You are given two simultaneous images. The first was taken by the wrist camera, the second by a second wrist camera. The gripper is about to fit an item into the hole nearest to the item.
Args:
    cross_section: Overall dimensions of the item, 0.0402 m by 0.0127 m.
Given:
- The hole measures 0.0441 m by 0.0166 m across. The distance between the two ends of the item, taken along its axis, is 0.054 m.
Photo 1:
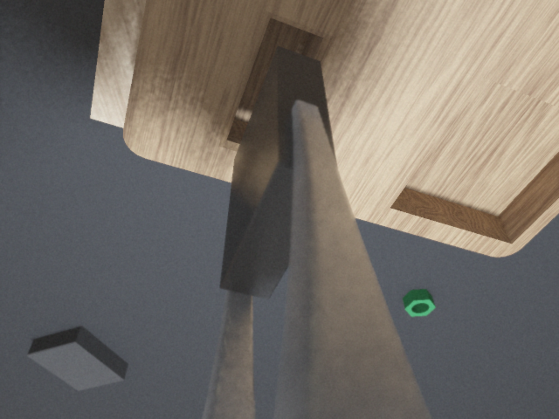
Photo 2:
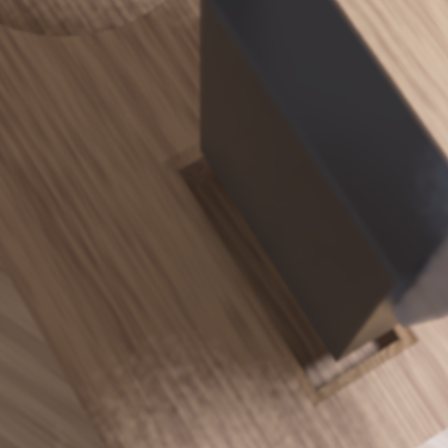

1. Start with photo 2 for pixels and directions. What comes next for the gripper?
It's lined up and straight, so slide it straight in.
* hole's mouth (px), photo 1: [271, 96]
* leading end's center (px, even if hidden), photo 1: [274, 113]
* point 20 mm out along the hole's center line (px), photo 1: [270, 130]
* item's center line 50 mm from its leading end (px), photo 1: [273, 229]
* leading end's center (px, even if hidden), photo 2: [299, 234]
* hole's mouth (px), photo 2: [287, 250]
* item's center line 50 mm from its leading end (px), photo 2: [339, 113]
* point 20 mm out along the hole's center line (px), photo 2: [297, 214]
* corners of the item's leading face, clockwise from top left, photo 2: [204, 152], [265, 118], [399, 320], [336, 359]
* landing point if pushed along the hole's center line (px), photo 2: [295, 249]
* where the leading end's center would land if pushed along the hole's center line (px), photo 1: [274, 98]
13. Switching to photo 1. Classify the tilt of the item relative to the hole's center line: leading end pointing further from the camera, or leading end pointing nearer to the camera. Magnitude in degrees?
0°
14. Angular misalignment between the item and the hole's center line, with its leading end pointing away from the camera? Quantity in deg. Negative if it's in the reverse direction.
0
